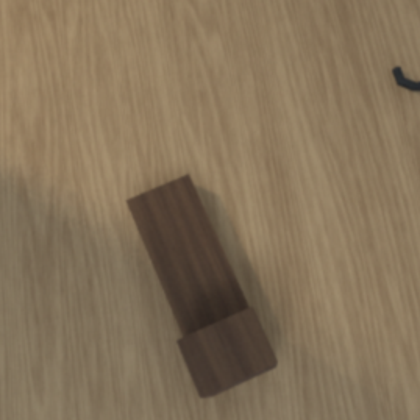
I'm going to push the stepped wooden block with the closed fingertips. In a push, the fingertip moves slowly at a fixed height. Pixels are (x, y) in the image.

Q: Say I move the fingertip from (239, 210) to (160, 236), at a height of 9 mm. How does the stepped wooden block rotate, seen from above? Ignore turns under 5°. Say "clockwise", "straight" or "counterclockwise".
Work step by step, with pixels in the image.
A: In the image, it goes mostly left.
The center of mass is at (209, 307).
The push's line passes above the center of mass.
Pushing left, above the center of mass, turns it counterclockwise.
Answer: counterclockwise
